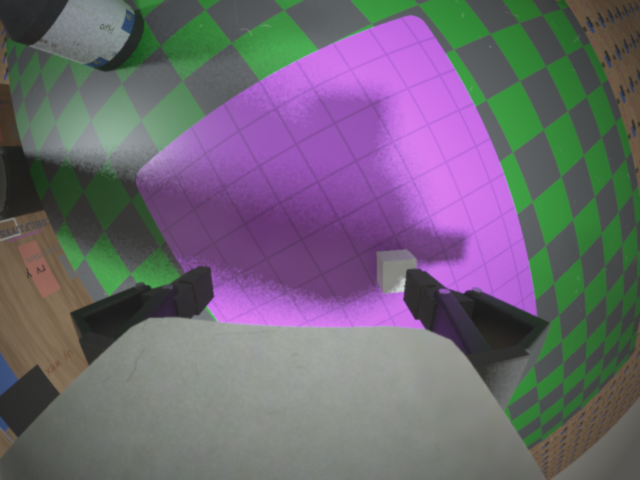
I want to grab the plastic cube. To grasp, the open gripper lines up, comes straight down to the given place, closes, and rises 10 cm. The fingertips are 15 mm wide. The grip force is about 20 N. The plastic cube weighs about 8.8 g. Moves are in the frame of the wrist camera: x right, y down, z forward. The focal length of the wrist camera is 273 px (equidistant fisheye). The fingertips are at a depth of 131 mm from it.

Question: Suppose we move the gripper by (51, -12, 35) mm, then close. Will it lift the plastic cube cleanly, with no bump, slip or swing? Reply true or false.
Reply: true
